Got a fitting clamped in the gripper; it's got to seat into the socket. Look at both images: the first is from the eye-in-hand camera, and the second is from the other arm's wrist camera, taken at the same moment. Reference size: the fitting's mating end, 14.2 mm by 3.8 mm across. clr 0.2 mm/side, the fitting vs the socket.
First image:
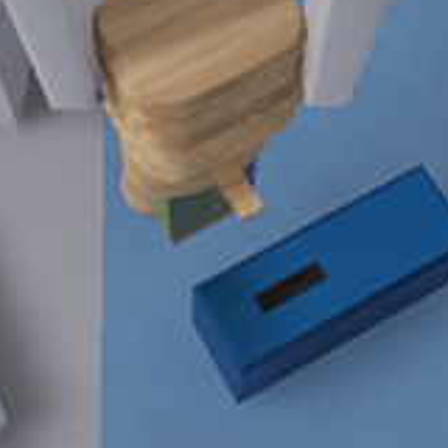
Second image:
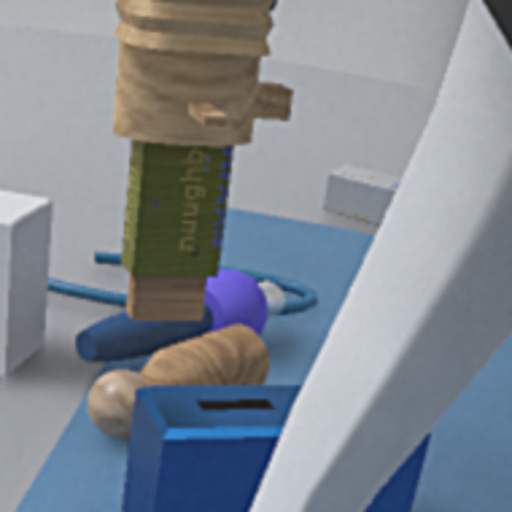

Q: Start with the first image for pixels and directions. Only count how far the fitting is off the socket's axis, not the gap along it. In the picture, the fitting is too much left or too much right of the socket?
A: Too much left
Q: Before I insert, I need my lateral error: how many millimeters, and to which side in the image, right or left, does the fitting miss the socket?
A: 18 mm, left
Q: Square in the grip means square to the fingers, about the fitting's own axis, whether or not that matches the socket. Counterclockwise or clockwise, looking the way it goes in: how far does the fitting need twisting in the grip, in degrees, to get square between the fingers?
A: clockwise, 28 degrees
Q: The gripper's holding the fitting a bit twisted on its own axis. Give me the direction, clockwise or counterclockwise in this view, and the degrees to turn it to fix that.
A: Clockwise, 28°
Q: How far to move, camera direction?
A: 8 mm toward the camera.
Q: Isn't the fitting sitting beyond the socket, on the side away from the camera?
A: Yes
